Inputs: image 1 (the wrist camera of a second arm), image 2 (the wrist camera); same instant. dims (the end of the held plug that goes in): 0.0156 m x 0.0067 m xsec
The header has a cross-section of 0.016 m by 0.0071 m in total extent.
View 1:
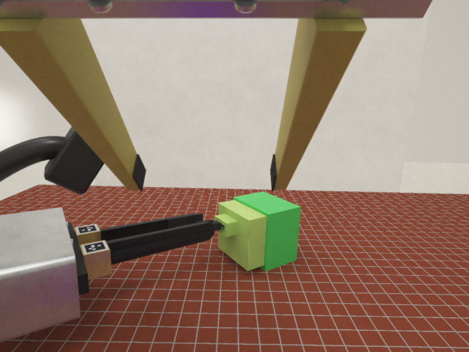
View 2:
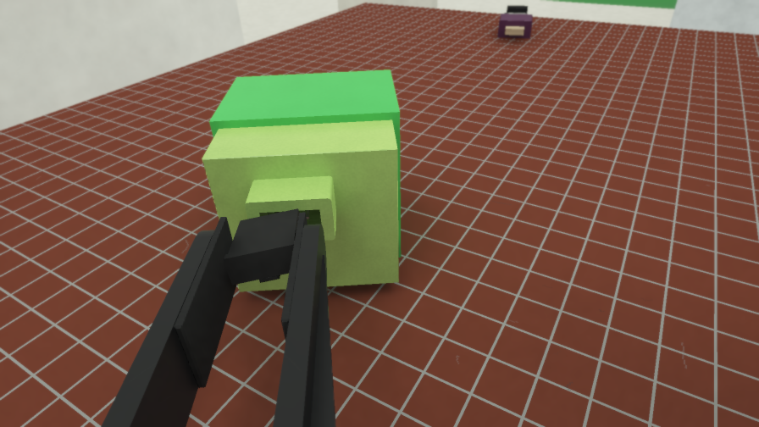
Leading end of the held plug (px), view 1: (216, 224)
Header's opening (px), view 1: (220, 226)
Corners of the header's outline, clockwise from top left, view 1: (215, 220), (224, 225), (224, 232), (215, 226)
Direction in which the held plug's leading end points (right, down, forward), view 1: [0.79, 0.02, 0.62]
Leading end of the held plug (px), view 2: (272, 225)
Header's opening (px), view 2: (291, 222)
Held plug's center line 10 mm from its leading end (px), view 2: (268, 243)
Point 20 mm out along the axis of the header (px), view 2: (282, 271)
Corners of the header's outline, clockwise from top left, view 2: (259, 212), (319, 209), (322, 230), (263, 234)
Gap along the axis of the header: 1.1 mm
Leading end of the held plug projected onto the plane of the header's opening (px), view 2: (273, 222)
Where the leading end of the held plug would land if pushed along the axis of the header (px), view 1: (217, 224)

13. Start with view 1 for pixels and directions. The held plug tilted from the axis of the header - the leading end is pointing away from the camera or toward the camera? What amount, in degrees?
Away, 7°

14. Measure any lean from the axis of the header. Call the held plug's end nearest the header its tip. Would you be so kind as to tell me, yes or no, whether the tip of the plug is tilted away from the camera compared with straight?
Yes

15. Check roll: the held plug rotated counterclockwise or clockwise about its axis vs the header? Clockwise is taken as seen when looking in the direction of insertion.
Counterclockwise

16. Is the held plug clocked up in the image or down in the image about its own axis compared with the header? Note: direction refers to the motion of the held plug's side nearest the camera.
Up

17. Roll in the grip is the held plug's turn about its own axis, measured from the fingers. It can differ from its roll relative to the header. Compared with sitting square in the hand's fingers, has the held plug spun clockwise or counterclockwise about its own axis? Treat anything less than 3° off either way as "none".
Counterclockwise

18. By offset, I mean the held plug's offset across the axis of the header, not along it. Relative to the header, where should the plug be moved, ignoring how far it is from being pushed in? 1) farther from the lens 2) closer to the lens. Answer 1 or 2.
2

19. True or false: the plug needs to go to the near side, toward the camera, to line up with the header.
True

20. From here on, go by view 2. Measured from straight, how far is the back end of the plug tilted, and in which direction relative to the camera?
9°, toward the camera

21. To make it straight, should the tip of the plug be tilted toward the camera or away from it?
The tip should be tilted 9° toward the camera.
